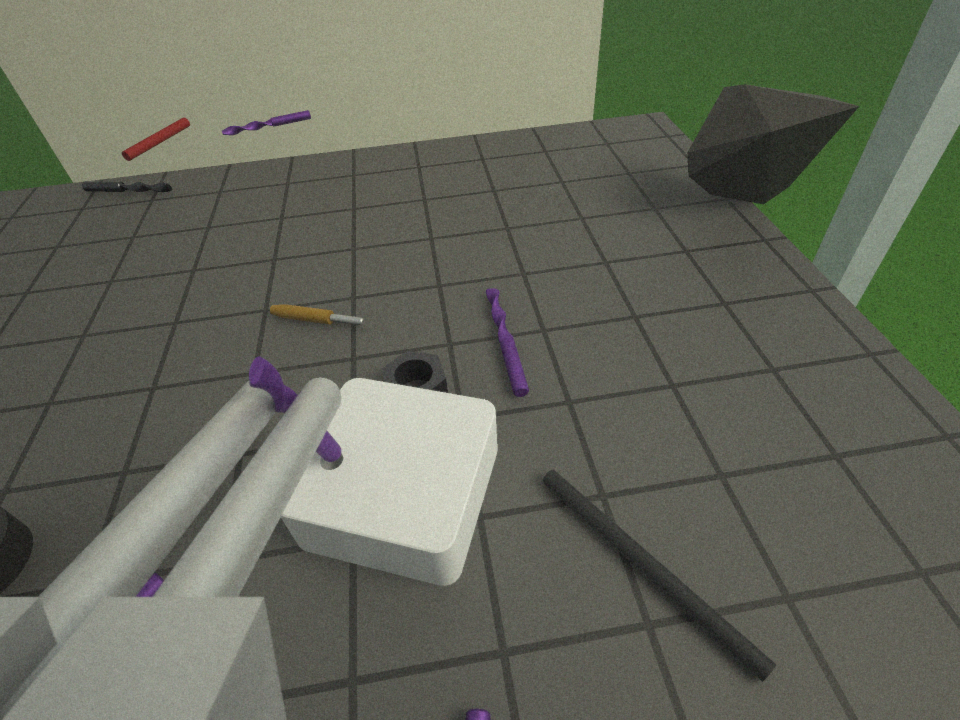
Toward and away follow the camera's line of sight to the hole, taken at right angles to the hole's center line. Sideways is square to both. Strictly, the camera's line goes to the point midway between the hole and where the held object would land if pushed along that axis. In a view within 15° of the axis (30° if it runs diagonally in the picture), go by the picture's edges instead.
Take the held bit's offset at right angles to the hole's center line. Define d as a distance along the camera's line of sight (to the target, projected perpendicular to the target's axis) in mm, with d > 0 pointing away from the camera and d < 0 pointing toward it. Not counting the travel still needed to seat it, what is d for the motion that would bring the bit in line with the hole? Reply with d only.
-1
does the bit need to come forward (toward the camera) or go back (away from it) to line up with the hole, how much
forward, 1 mm
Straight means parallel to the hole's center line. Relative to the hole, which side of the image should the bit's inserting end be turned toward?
Left
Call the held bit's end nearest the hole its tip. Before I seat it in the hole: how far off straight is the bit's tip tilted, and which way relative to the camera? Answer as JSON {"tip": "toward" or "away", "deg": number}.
{"tip": "away", "deg": 18.5}
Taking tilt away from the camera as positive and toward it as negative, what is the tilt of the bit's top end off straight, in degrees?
-18.5°
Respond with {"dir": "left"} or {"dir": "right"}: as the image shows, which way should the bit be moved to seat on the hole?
{"dir": "left"}
